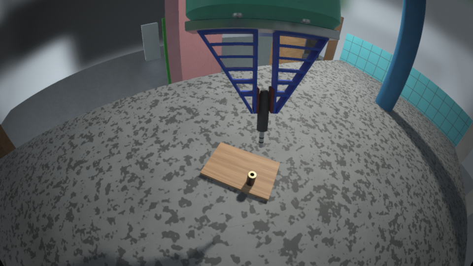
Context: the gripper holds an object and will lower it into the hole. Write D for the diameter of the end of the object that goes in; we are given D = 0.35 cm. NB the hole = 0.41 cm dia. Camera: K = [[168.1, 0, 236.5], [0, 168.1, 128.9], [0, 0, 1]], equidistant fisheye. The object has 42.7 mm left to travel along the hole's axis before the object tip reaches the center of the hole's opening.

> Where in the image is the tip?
[260, 147]
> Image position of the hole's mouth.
[252, 174]
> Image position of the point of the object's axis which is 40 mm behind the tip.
[264, 92]
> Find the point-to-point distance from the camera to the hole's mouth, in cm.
15.8 cm
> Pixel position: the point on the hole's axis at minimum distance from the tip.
[260, 143]
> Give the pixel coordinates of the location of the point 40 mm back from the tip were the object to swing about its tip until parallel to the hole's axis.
[272, 99]
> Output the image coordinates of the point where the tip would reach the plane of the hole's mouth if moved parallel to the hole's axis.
[252, 178]
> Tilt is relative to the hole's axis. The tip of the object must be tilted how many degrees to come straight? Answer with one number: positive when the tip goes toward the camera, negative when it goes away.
-13.9°
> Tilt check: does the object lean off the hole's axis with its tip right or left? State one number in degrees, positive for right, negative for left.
8.3
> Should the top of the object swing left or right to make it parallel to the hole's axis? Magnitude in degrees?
Right, 8.3°
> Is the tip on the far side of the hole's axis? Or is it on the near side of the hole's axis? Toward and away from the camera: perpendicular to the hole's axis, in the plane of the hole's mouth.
Near side
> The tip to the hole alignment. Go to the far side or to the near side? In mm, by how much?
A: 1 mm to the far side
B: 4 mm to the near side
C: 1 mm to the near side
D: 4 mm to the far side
D
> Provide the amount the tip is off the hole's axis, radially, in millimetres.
4 mm
